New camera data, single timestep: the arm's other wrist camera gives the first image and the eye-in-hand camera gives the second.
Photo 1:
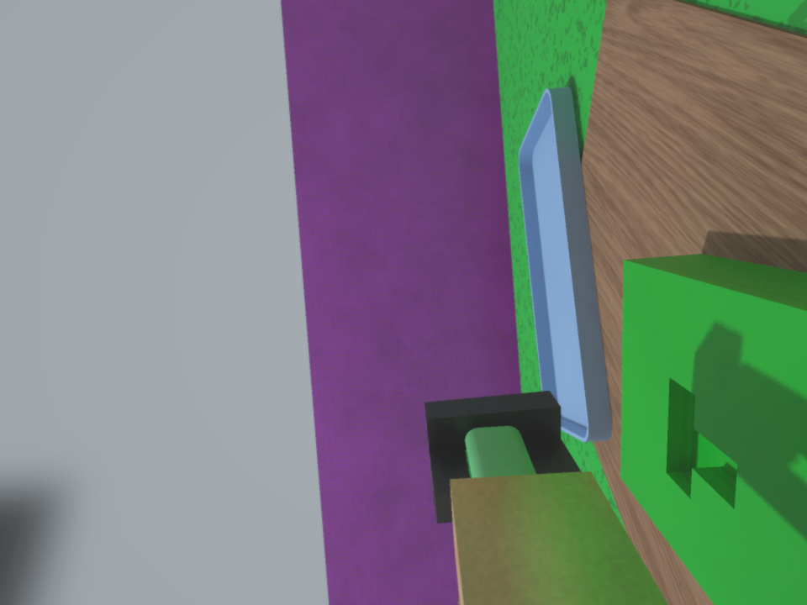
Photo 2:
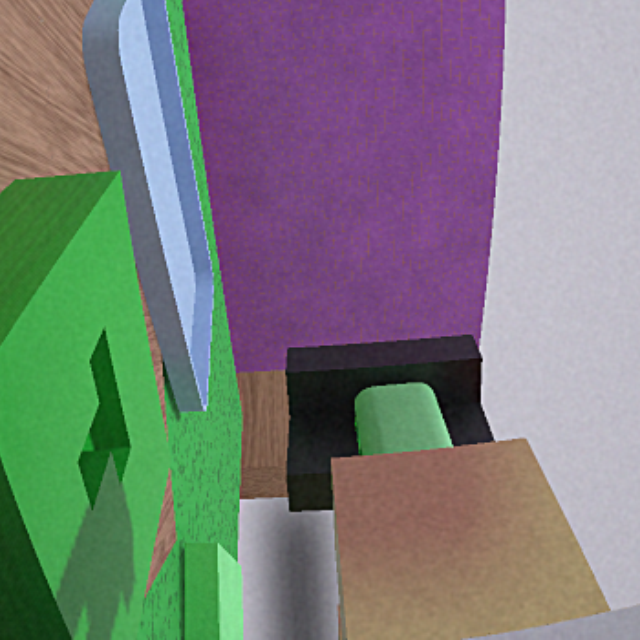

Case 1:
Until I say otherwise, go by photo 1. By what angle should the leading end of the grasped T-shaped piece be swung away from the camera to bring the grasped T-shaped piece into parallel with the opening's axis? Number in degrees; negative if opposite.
-2

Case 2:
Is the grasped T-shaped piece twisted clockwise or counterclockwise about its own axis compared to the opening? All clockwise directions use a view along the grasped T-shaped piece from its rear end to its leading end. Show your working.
Across its leading end, its midline runs from (566, 414) to (566, 504)
Matched to the opening, that would run from (565, 412) to (567, 507)
So it's rolled about 4° clockwise
Final answer: Clockwise

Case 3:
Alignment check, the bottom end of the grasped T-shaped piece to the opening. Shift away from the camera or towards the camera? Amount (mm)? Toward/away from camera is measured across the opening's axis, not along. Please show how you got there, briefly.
Photo 1: leading end at (566, 461), opening at (697, 452)
Photo 2: leading end at (290, 447), opening at (102, 434)
Let g be the gap along the axis, d the offset away from photo 1's camera, and s the offset downward in photo 1
s ≈ 0.1 mm
In photo 1 it looks 32.5 mm out along the axis: 0.89 g + 0.45 d = 32.5
In photo 2 it looks 3.9 mm across the axis (down is positive): -0.93 d - 0.36 s = 3.9
Solving: g = 38.7 mm, d = -4.2 mm
Final answer: Away, 4.2 mm
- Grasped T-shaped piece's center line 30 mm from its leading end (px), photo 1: (461, 470)
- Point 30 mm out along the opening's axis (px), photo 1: (592, 459)
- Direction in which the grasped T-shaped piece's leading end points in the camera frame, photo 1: [1.00, -0.10, -0.01]
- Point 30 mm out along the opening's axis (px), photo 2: (247, 430)
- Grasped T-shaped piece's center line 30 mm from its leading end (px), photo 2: (442, 436)
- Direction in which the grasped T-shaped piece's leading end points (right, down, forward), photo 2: [-0.99, 0.07, 0.09]
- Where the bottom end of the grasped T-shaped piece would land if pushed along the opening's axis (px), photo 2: (101, 453)
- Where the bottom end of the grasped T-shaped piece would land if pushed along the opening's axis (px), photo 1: (705, 452)

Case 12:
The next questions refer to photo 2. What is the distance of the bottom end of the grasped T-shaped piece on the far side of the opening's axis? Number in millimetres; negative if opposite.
-1.6

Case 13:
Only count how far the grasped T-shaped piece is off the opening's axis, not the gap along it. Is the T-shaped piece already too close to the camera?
Yes

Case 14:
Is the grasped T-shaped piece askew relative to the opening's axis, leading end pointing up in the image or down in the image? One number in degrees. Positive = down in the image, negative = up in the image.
-1
